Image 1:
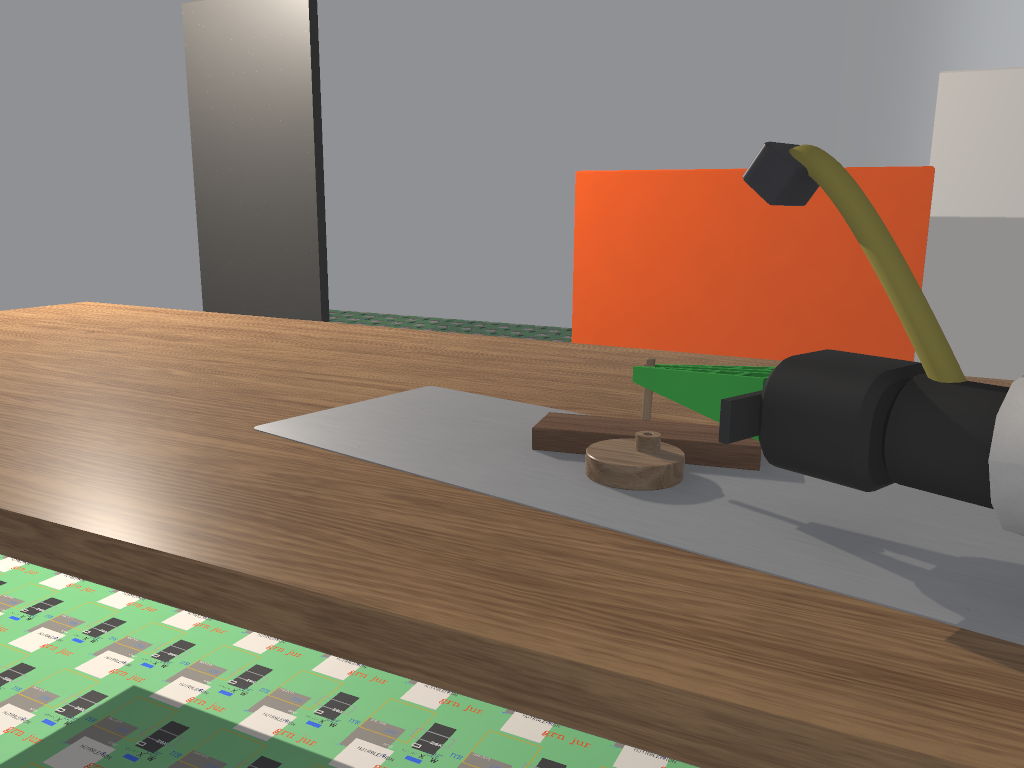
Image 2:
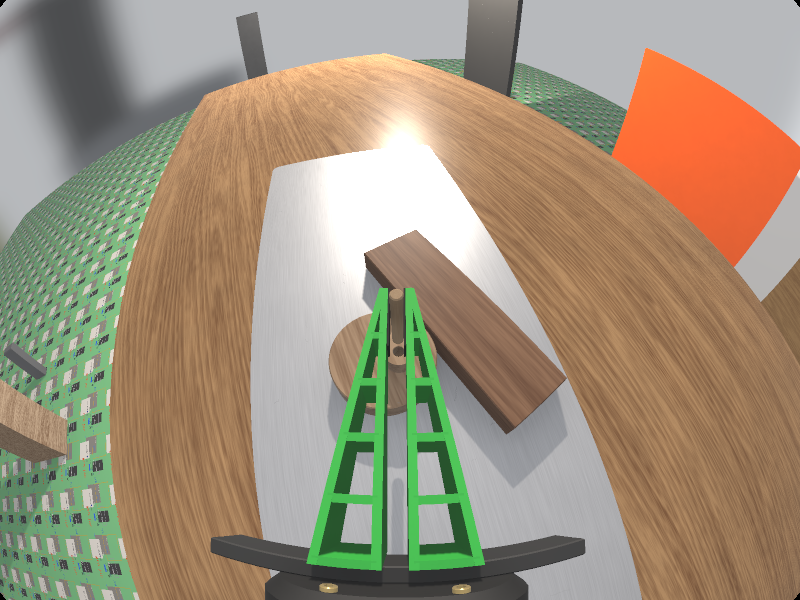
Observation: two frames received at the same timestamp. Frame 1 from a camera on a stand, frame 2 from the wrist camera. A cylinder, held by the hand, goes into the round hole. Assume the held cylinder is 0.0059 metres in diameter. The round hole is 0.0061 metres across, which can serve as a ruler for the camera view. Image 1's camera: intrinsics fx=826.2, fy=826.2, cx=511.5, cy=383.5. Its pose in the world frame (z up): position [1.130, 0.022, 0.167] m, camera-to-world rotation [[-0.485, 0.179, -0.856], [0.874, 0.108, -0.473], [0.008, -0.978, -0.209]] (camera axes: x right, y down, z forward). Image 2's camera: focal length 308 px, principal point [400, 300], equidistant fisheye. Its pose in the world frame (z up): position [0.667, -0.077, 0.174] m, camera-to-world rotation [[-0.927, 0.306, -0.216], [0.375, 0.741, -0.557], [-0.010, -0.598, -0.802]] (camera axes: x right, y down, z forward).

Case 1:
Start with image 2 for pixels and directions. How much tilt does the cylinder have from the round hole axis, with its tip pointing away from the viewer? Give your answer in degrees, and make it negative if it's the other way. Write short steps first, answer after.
If it were straight, the cylinder would be seen about 29° from end-on
It's seen about 27° from end-on
Its rear end leans 29 - 27 = 2° toward the viewer, so its tip points away from the viewer
Answer: 2
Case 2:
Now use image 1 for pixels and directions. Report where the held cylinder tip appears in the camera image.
[646, 419]
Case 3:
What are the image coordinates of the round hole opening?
[648, 434]
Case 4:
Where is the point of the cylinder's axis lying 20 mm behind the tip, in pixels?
[648, 389]
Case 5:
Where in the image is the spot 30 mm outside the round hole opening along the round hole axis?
[650, 388]
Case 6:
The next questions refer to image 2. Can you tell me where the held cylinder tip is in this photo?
[398, 339]
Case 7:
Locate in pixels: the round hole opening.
[398, 351]
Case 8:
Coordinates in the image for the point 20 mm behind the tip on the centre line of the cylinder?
[397, 319]
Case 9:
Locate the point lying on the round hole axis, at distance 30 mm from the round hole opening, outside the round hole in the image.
[397, 321]
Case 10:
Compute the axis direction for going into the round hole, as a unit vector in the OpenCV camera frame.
[0.01, 0.60, 0.80]
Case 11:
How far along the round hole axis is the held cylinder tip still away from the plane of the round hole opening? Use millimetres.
8.9 mm
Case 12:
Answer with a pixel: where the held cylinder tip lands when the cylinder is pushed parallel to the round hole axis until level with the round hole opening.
[398, 347]
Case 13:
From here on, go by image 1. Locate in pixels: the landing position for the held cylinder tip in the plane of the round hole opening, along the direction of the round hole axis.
[645, 433]
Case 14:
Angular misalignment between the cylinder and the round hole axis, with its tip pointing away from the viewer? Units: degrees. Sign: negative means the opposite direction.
2
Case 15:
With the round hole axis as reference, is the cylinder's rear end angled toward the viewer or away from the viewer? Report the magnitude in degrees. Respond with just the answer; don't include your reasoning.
toward, 2°
